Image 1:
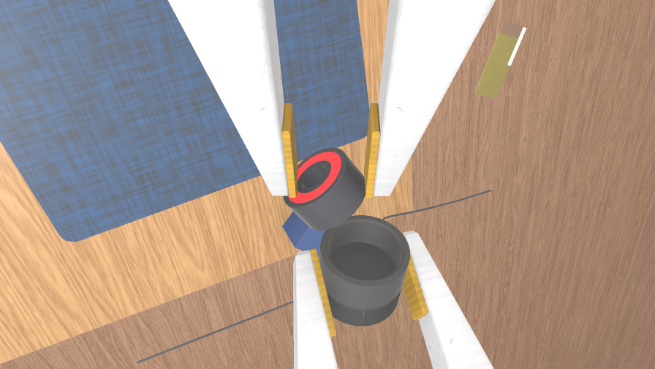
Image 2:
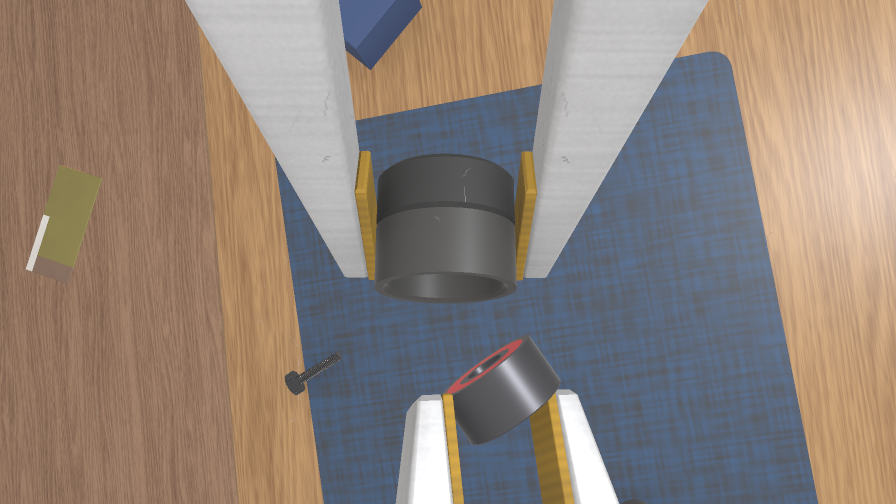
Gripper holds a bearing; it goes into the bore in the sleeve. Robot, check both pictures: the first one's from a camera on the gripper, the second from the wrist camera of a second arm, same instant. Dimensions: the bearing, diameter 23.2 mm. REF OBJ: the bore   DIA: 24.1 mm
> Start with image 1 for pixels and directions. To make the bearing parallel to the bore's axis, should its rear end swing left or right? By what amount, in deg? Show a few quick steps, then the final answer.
Leading end at (334, 199)
10 mm back along its center line: (316, 179)
If it were straight, that would be at (337, 175)
The difference has a component of 20.2 px left
At about 3.36 px/mm, that's 20.2 / 3.36 = 6.0 mm
Its rear end leans asin(6.0 / 10) = 37° that way, so its leading end points right
So: 37 degrees right

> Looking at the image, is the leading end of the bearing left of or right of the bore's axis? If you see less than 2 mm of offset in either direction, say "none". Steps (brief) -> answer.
Leading end at (334, 199), bore at (365, 248)
Gap along the axis ≈ 14.6 mm
Pushed straight in, it lands at (332, 230)
Its miss has a component of 35.1 px left
Scale that way ≈ 3.07 px/mm
Offset = 35.1 / 3.07 = 11.4 mm
So: left

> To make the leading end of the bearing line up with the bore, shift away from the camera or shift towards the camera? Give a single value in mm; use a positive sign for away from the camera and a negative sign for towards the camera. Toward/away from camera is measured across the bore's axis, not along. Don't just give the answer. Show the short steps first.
Image 1: leading end at (334, 199), bore at (365, 248)
Image 2: leading end at (484, 366), bore at (445, 289)
Let g be the gap along the axis, d the offset away from image 1's camera, and s the offset to the right in image 1
s ≈ -11.4 mm
In image 1 it looks 13.1 mm out along the axis: 0.64 g + 0.77 d + 0.05 s = 13.1
In image 2 it looks 16.3 mm out along the axis: 0.98 g + 0.2 d - 0.09 s = 16.3
Solving: g = 14.4 mm, d = 5.8 mm
So: -5.8
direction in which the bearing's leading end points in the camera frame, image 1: [0.56, 0.62, 0.55]
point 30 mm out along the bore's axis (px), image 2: (445, 442)
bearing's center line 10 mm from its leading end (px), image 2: (511, 405)
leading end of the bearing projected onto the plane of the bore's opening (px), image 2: (483, 299)

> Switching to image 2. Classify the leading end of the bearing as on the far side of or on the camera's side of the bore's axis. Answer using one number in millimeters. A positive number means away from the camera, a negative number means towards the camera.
9.9
